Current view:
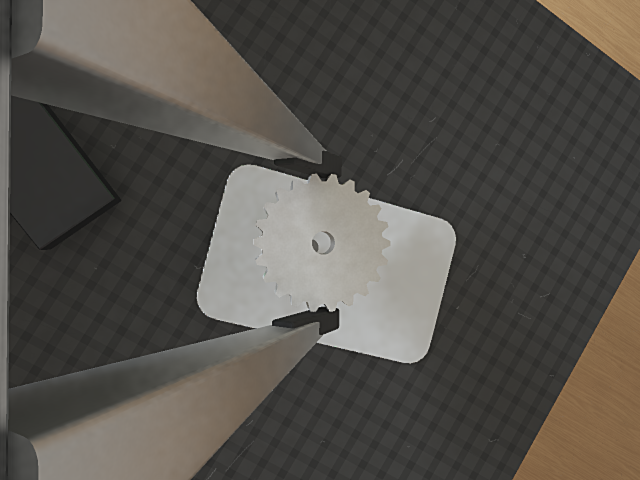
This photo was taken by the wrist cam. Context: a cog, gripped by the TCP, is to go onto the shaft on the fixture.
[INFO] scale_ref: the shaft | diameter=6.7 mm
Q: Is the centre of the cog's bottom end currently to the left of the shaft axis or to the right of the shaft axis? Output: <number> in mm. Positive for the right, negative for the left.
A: 2.3
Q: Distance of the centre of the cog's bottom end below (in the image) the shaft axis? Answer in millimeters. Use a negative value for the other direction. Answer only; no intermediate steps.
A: -1.9
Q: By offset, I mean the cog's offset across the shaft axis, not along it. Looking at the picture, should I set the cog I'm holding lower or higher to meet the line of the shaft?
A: lower
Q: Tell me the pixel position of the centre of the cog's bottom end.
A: [319, 242]
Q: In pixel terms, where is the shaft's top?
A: [309, 247]
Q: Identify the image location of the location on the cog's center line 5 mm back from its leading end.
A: [321, 242]
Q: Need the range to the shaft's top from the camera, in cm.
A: 16.7 cm
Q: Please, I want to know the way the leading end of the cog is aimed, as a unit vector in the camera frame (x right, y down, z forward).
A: [-0.15, -0.01, 0.99]
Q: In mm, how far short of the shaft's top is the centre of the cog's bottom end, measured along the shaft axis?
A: Hard to tell when looking along the axis: about 0 to 12 mm. A side view would help.
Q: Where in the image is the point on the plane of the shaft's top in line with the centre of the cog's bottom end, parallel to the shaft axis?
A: [315, 242]
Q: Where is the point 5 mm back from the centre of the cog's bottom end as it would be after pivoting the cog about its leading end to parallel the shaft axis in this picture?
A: [321, 242]
